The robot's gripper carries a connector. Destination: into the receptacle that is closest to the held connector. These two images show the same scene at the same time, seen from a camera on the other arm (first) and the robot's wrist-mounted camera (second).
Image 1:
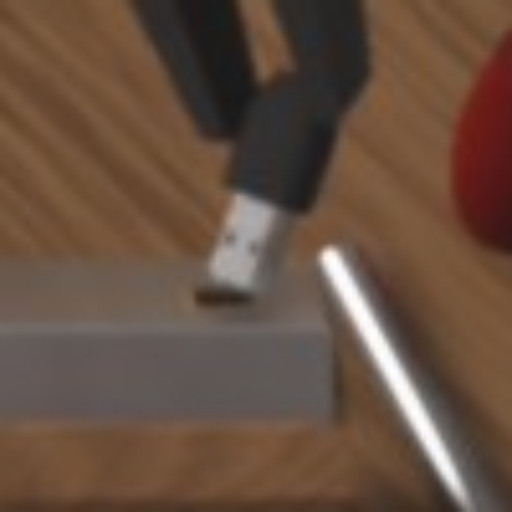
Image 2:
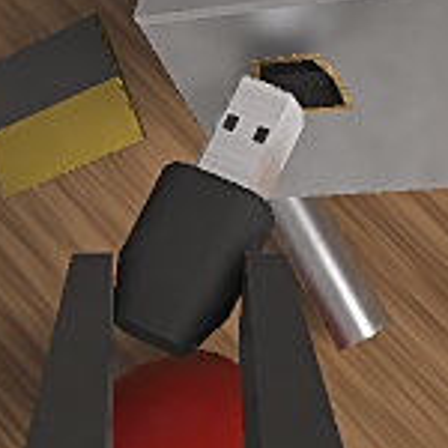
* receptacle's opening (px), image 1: (222, 298)
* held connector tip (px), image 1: (237, 282)
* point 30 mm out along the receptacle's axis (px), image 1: (224, 86)
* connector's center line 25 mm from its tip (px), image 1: (296, 110)
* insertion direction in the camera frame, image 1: [-0.02, 0.99, 0.11]
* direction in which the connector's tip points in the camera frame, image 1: [-0.33, 0.94, -0.04]
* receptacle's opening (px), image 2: (297, 85)
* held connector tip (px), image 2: (269, 97)
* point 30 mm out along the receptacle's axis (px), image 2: (244, 319)
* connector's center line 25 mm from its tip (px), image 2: (167, 299)
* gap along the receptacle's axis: 3.0 mm
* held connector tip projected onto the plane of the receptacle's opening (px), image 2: (274, 76)
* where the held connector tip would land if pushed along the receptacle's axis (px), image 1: (237, 303)

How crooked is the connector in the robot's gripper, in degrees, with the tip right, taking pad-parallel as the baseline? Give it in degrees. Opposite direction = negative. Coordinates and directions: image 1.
-26.3

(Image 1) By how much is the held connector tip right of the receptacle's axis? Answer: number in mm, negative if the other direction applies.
2.1

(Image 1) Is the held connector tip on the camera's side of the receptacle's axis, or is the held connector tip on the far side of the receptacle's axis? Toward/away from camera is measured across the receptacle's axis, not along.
camera's side

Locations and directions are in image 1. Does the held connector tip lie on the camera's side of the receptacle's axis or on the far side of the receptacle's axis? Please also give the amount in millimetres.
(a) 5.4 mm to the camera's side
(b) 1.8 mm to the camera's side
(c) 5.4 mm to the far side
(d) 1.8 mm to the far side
b

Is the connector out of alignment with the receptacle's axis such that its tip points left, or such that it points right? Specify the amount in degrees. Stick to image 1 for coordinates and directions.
left, 18.4 degrees

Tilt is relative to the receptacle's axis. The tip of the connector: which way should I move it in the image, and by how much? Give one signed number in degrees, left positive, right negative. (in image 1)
-18.4°

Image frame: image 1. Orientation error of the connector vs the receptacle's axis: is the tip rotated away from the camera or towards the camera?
towards

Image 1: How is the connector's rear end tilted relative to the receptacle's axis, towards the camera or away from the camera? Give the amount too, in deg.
away, 8.1 degrees

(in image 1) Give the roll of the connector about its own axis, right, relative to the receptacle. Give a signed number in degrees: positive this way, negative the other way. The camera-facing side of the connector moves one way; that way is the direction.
-22.8
